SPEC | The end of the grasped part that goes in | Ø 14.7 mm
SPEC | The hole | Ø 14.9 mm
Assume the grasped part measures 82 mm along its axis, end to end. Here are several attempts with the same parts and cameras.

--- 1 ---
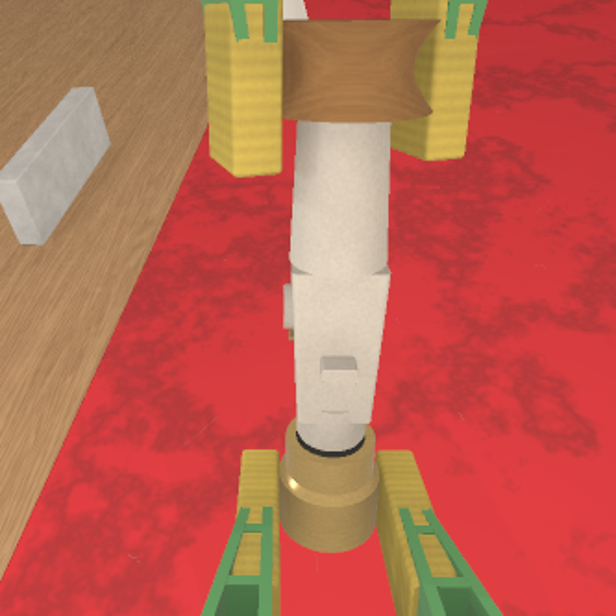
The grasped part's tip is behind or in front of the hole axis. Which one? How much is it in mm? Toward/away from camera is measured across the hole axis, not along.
0 mm
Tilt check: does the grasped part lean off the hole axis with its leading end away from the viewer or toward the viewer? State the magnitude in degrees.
0 degrees
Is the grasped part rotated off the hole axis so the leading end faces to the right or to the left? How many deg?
0 degrees
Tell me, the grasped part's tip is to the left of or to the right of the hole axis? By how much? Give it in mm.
0 mm
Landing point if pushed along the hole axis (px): [330, 435]

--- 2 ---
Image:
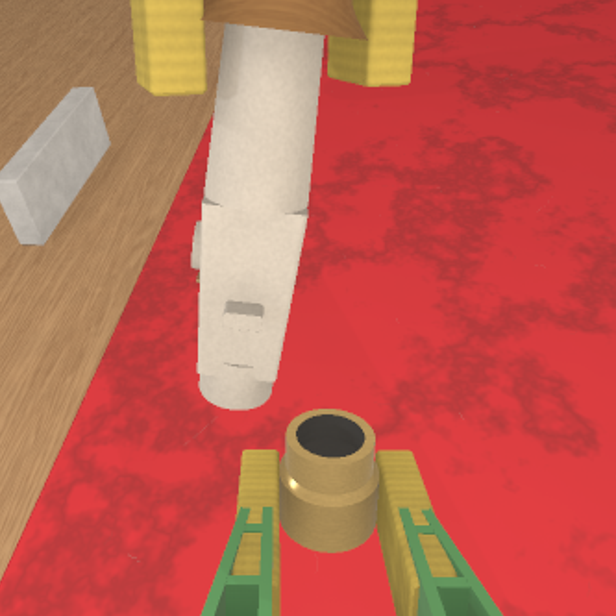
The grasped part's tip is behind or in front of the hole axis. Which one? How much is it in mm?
5 mm in front
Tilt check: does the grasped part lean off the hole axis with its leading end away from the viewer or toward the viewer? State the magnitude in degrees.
1 degree toward
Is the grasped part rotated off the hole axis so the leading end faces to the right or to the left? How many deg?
7 degrees left
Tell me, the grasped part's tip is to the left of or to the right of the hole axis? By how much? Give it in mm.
20 mm left
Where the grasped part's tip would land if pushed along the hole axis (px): [236, 449]

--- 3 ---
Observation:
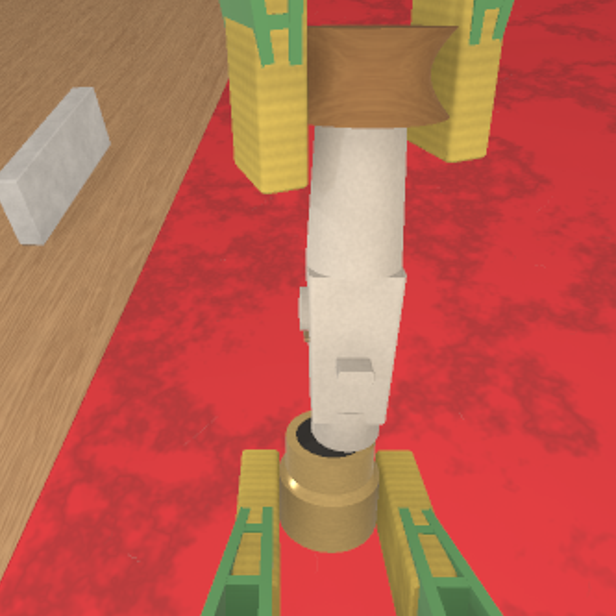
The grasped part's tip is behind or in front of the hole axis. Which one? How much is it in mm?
2 mm behind
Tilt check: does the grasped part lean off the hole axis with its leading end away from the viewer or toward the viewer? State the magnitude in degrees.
0 degrees
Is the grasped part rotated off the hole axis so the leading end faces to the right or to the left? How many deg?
0 degrees
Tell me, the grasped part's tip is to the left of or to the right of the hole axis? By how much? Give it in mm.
3 mm right
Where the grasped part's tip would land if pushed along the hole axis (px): [344, 431]

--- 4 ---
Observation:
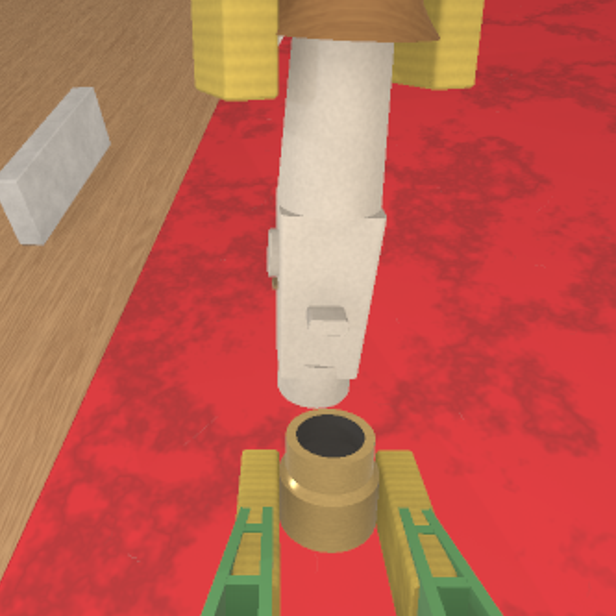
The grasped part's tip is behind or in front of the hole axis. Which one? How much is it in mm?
3 mm in front
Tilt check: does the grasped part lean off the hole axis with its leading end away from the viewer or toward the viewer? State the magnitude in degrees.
3 degrees away
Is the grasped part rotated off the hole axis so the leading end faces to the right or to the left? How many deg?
3 degrees left
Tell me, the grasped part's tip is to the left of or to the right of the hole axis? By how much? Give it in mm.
4 mm left
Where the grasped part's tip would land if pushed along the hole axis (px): [311, 442]

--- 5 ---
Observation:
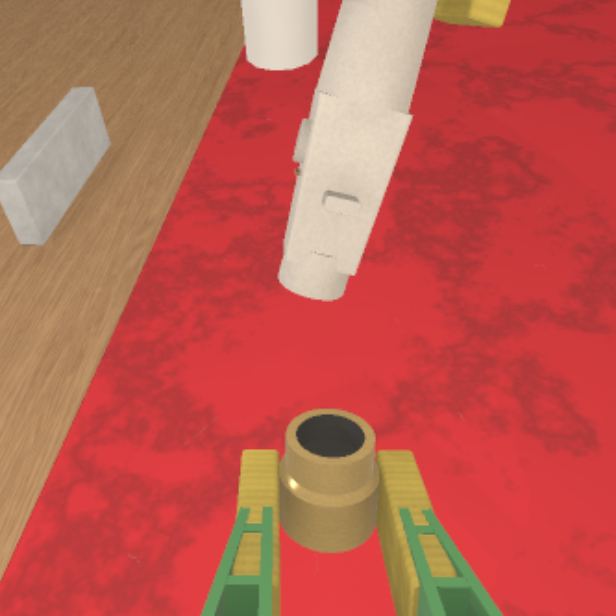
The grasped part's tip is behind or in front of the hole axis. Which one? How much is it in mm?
12 mm behind
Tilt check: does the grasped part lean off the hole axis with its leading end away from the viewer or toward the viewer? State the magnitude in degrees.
4 degrees toward
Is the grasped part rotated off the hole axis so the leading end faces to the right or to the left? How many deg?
13 degrees left
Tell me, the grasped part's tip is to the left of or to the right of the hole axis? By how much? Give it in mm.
5 mm left
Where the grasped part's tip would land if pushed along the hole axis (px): [307, 402]

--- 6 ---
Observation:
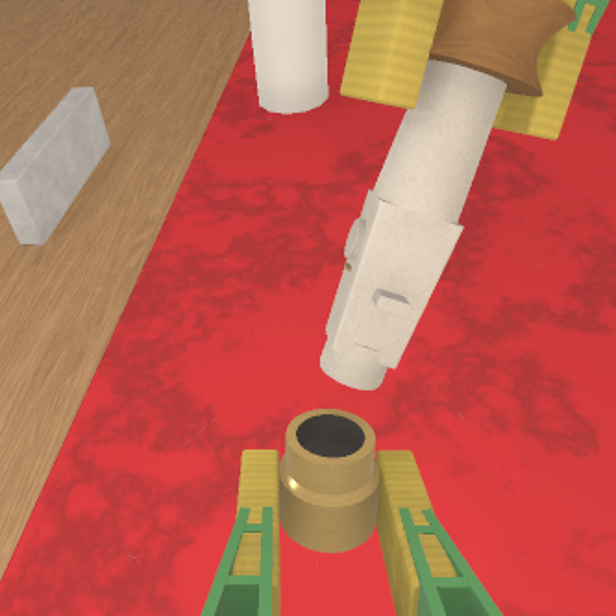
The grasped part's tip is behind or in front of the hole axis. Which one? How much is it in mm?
10 mm behind
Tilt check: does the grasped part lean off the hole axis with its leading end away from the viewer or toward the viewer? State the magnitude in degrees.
9 degrees toward
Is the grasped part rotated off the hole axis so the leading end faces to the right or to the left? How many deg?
17 degrees left
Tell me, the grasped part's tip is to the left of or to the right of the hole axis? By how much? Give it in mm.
3 mm right
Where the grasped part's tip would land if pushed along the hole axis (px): [347, 408]

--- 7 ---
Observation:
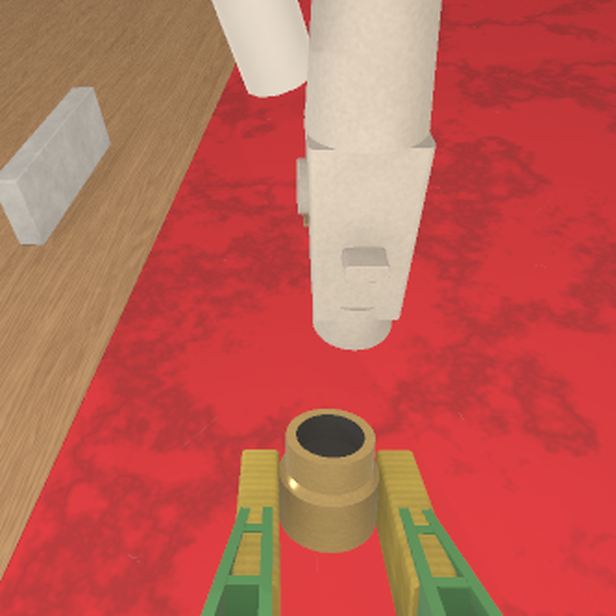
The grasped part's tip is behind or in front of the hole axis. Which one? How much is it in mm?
6 mm in front
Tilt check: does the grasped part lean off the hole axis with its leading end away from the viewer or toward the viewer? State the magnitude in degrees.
15 degrees away
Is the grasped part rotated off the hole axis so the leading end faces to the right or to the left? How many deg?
1 degree left
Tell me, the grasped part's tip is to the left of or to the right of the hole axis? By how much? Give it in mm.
3 mm right
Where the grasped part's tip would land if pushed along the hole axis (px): [344, 454]

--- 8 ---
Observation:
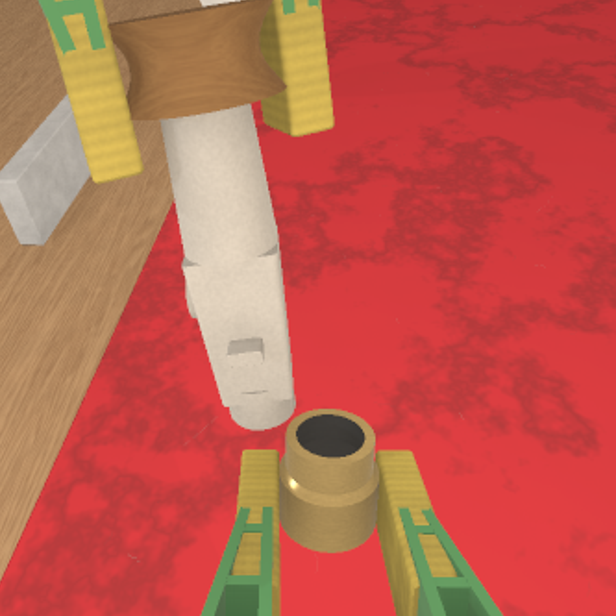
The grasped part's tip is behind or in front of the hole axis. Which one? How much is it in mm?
4 mm behind
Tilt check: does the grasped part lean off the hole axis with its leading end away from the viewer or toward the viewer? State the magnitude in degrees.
3 degrees away
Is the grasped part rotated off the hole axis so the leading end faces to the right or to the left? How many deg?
8 degrees right
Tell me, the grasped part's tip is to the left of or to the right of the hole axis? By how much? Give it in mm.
15 mm left
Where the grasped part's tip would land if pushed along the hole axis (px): [263, 422]
